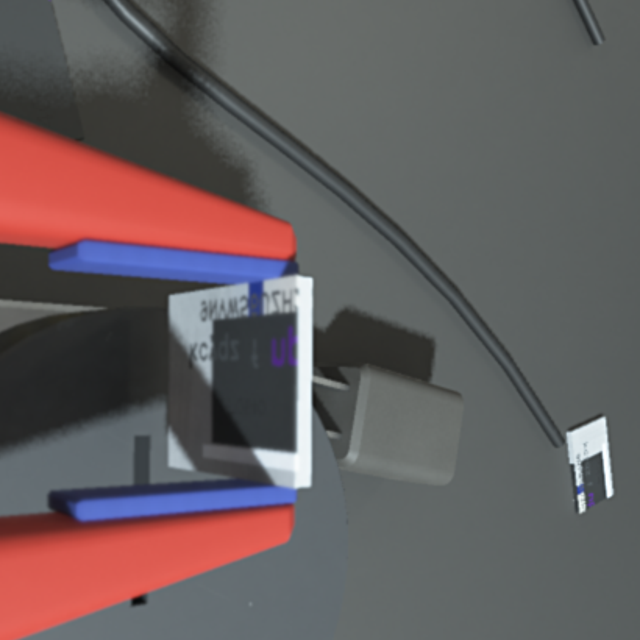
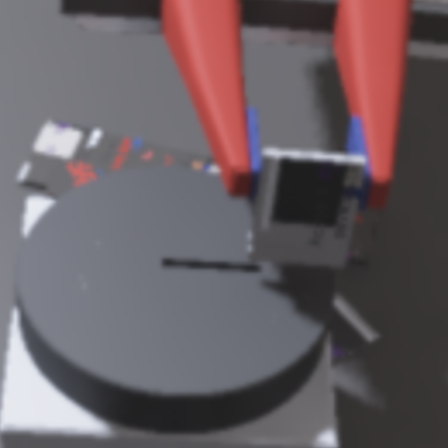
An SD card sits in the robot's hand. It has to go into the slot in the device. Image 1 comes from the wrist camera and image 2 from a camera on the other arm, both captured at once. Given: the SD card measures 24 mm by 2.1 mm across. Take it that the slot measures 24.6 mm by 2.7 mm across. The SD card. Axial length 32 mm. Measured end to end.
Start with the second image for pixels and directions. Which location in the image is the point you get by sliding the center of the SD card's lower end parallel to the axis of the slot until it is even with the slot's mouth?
[293, 276]
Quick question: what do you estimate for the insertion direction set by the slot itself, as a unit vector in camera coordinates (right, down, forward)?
[-0.07, 0.60, 0.80]
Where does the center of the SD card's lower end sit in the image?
[295, 261]
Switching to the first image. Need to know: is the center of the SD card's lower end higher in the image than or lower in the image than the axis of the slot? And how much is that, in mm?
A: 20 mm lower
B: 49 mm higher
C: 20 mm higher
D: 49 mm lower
C
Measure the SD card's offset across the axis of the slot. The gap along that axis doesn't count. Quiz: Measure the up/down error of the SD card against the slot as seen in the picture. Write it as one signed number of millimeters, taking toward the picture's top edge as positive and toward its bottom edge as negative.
+20 mm
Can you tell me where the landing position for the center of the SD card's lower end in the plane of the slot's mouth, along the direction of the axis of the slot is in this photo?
[155, 380]
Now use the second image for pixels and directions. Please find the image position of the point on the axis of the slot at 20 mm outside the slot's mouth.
[219, 206]
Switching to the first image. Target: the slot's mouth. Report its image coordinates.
[140, 520]
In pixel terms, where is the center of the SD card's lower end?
[175, 381]
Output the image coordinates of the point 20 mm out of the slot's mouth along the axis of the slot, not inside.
[222, 540]
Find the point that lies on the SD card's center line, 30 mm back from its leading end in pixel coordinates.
[294, 382]
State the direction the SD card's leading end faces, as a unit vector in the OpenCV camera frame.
[-0.60, -0.01, 0.80]
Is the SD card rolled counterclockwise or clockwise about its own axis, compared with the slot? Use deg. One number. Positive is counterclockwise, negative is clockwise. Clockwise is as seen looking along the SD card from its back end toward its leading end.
1
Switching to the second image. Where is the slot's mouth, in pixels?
[211, 265]
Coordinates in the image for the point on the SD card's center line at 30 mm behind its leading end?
[313, 162]
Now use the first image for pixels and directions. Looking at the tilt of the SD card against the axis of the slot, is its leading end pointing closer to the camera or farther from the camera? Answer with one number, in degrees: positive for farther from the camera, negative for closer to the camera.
6
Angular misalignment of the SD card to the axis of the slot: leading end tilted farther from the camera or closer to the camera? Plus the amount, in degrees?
farther, 6°
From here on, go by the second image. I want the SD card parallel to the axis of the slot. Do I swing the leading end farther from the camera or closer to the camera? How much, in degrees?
farther, 6°
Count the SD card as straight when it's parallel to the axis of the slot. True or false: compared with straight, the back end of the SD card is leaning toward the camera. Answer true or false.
false
